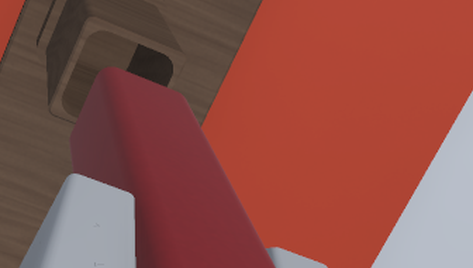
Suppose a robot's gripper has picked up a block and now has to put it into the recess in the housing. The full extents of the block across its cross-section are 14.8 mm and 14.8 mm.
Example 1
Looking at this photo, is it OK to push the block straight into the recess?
Yes. It's lined up and straight, so push it straight in.
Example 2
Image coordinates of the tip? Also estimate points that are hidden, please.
(127, 122)
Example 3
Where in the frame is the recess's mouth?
(117, 85)
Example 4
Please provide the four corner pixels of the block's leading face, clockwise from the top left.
(103, 64), (188, 98), (150, 178), (67, 147)
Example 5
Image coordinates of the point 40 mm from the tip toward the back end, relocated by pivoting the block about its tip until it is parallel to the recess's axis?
(162, 243)
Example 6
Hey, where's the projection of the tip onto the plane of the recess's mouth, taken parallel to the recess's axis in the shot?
(117, 85)
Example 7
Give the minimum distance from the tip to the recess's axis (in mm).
0.1 mm
